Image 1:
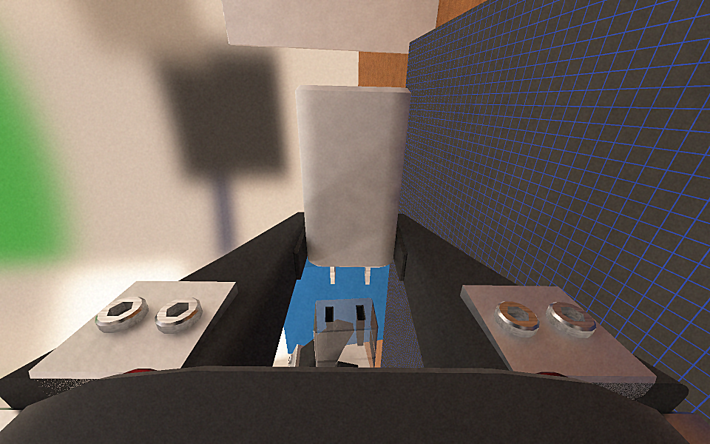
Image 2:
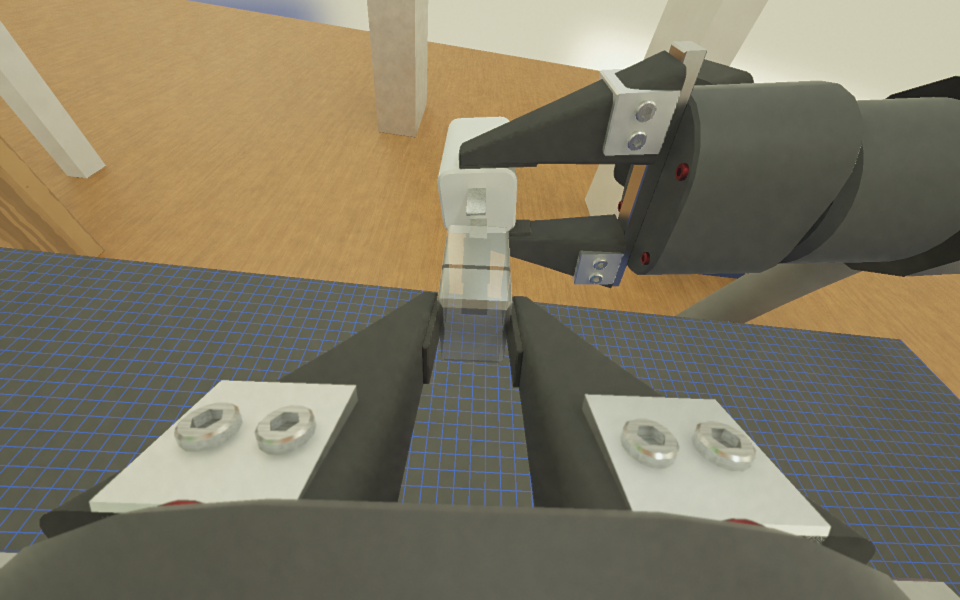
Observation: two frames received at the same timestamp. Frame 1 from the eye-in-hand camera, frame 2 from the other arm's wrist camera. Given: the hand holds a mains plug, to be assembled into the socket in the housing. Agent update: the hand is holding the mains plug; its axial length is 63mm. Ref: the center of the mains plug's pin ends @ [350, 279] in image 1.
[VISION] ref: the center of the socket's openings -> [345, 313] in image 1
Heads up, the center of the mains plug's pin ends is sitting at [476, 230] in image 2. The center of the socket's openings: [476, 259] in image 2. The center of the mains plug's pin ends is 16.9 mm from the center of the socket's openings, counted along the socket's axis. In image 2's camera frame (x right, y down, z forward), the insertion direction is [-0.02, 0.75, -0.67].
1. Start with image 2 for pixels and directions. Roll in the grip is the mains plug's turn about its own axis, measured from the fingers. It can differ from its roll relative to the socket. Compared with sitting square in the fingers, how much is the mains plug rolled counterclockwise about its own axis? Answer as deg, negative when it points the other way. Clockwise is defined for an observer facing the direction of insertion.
0
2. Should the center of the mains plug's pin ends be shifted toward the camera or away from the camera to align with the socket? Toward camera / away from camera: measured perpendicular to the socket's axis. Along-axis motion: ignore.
toward
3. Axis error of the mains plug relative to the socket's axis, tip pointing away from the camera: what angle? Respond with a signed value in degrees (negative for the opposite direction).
0
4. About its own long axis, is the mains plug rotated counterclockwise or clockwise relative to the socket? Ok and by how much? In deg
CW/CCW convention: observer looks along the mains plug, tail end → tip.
clockwise, 5 degrees
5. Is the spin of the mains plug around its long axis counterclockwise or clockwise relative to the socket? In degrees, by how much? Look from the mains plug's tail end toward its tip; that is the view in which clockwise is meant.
clockwise, 5 degrees
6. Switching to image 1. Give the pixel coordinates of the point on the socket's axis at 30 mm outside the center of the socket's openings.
[345, 250]
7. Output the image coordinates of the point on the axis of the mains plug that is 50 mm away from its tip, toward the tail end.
[352, 141]
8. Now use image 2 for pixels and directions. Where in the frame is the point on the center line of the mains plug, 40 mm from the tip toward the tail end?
[479, 172]
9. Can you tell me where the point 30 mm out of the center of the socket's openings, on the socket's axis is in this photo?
[479, 204]
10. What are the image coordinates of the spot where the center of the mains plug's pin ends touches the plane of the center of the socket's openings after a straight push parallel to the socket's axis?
[475, 263]
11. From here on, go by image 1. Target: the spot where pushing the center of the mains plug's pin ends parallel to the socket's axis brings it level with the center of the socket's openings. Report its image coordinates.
[349, 312]
